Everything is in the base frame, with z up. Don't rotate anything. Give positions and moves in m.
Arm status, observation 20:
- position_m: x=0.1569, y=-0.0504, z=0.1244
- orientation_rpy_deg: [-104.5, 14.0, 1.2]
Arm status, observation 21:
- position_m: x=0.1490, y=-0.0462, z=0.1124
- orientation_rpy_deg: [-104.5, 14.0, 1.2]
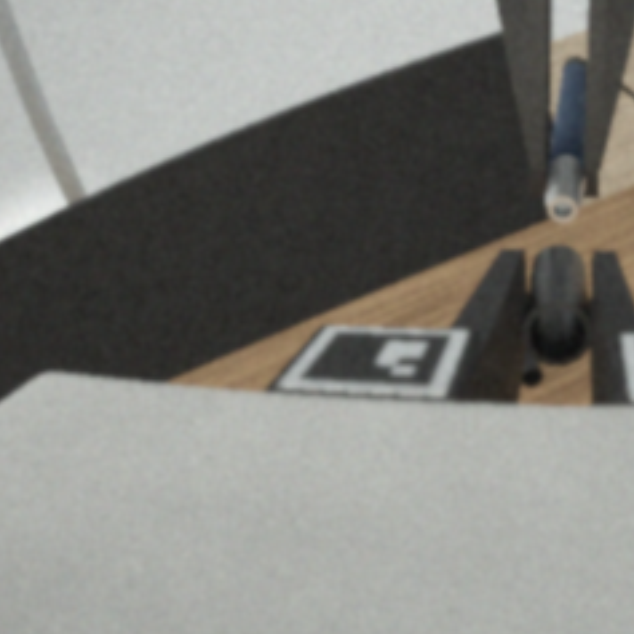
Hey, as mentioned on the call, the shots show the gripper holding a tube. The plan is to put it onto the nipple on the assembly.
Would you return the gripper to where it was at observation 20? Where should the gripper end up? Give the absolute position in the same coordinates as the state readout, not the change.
x=0.1569, y=-0.0504, z=0.1244
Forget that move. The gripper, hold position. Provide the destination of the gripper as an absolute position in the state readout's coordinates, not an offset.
x=0.1490, y=-0.0462, z=0.1124
